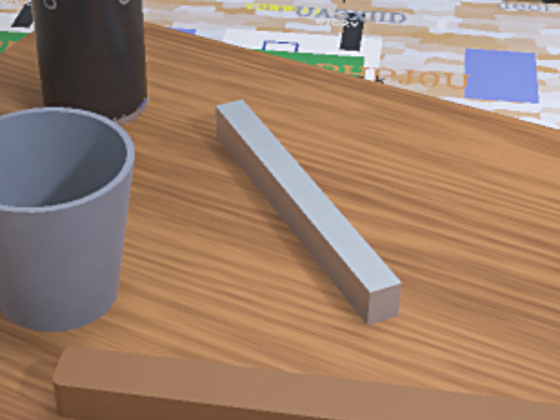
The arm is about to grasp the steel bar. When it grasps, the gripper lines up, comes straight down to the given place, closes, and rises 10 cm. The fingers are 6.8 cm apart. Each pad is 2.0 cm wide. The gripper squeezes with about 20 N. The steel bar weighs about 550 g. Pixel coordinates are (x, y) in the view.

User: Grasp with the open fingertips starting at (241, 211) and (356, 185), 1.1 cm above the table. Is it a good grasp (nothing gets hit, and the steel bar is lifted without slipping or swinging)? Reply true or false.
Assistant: true
